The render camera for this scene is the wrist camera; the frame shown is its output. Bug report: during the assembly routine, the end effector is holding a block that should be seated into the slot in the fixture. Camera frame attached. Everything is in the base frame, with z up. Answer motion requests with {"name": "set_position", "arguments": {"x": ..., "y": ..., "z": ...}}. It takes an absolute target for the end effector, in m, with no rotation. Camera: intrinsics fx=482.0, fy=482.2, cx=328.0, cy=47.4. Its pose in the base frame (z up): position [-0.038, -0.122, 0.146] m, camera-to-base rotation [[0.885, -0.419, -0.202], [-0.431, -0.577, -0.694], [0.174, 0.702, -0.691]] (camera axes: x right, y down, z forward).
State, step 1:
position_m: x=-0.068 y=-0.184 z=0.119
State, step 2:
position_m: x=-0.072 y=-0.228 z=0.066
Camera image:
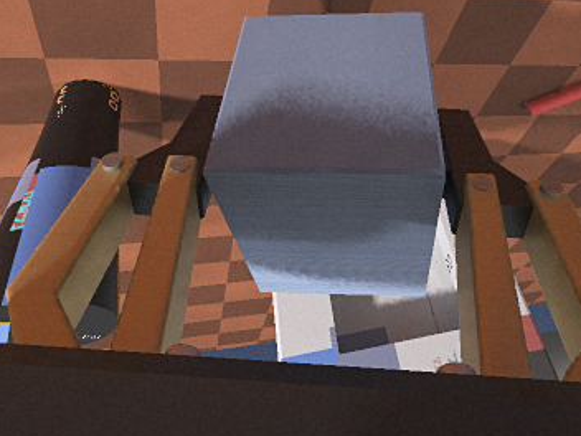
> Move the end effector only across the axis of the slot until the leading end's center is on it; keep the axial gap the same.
{"name": "set_position", "arguments": {"x": -0.054, "y": -0.237, "z": 0.069}}
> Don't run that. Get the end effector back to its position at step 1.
{"name": "set_position", "arguments": {"x": -0.068, "y": -0.184, "z": 0.119}}
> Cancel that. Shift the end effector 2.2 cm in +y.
{"name": "set_position", "arguments": {"x": -0.072, "y": -0.206, "z": 0.066}}
